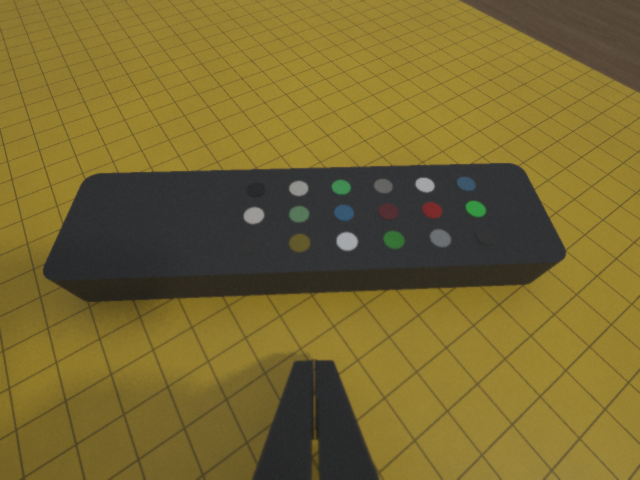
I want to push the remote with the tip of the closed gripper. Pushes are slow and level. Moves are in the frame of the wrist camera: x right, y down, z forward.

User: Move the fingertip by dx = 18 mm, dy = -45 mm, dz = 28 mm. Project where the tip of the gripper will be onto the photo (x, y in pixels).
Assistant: [362, 221]

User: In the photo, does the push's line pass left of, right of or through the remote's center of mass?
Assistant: Right of it

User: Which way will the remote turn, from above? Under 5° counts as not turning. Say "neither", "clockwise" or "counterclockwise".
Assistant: counterclockwise

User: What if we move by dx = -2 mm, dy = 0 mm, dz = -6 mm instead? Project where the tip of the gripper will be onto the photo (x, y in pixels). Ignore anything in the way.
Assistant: [306, 372]

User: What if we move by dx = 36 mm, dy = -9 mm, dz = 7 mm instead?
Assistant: [425, 327]

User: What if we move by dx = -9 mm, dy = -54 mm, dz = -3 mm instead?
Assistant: [283, 185]
